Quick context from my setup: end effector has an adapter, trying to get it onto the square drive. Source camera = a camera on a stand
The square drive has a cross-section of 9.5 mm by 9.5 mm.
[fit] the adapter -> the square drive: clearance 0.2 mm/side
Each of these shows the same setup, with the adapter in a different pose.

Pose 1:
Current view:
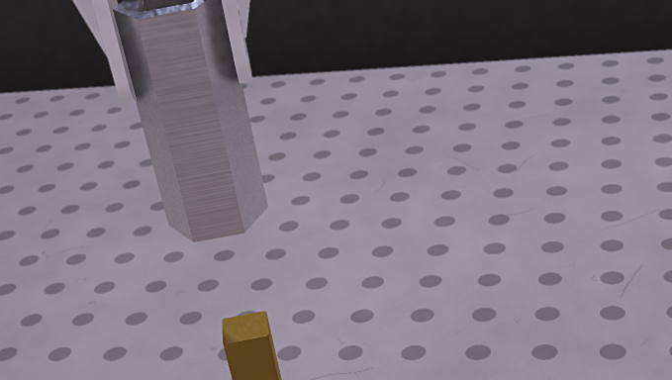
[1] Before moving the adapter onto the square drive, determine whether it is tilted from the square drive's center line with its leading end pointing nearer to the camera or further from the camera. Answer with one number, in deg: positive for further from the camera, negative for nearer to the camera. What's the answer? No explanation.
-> 0.0
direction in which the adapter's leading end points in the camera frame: [0.15, 0.85, 0.50]
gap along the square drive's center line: 26.3 mm

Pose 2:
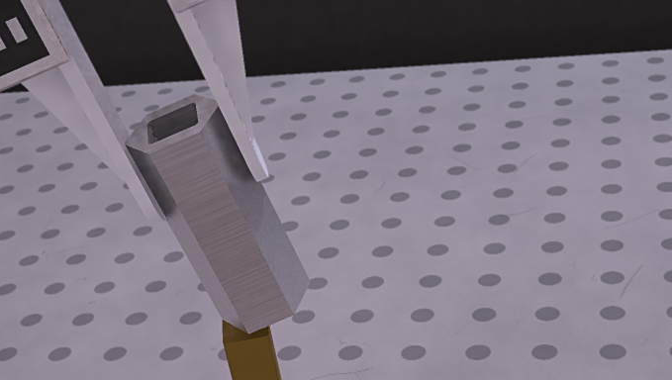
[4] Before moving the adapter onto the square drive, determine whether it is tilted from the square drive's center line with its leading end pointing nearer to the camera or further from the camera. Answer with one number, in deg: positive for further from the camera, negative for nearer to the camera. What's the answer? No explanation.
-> 1.8
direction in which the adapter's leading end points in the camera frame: [0.35, 0.77, 0.53]
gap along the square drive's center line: 5.1 mm

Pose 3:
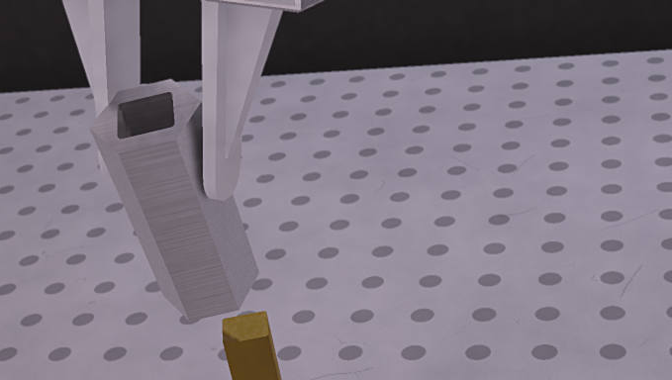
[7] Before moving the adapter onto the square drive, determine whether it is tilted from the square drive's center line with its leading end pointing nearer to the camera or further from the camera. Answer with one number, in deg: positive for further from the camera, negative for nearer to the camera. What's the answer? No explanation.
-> 14.9
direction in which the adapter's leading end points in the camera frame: [0.16, 0.69, 0.71]
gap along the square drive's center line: 12.8 mm

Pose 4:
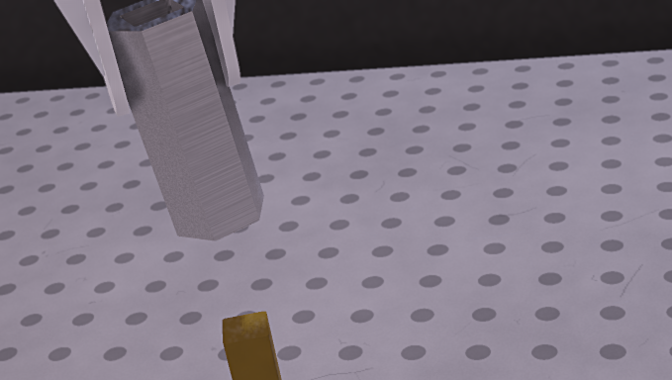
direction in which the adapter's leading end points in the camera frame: [0.23, 0.83, 0.50]
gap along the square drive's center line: 22.5 mm

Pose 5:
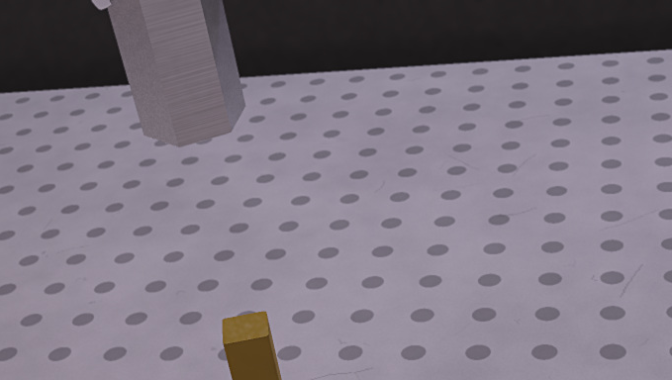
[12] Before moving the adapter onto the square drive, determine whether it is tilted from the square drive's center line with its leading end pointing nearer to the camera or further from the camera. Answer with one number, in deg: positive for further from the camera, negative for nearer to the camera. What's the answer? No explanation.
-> 3.6
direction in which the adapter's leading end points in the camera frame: [0.14, 0.82, 0.55]
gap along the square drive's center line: 46.8 mm

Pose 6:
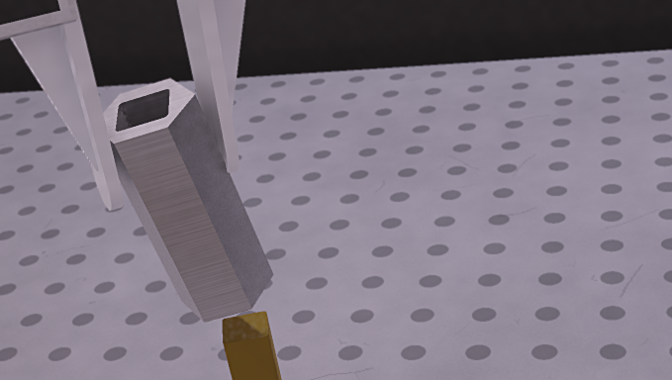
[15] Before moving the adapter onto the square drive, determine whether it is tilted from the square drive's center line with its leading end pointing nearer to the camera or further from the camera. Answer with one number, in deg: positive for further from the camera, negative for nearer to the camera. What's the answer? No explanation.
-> 6.8
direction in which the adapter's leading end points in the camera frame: [0.27, 0.75, 0.61]
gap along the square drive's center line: 9.9 mm

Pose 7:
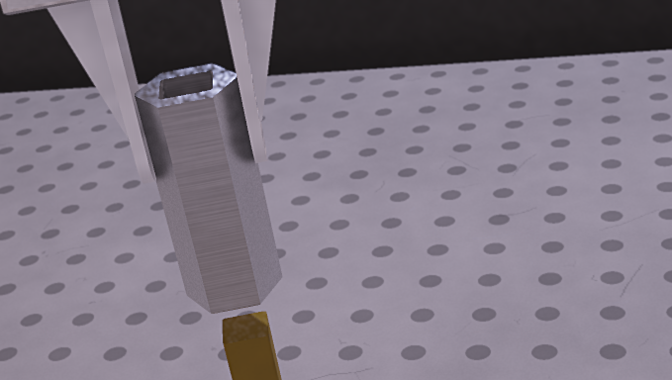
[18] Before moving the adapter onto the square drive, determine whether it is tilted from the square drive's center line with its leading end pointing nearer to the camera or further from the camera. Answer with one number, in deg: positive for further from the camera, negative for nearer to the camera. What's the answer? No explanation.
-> -0.3
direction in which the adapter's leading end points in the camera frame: [0.15, 0.86, 0.49]
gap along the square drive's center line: 9.9 mm

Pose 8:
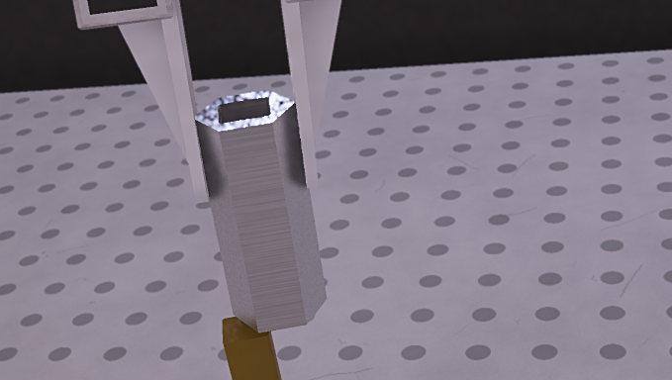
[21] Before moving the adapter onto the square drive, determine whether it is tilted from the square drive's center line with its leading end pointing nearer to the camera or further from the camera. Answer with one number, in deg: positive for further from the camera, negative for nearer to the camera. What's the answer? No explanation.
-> -1.3
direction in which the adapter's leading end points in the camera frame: [0.12, 0.87, 0.48]
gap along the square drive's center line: 1.9 mm
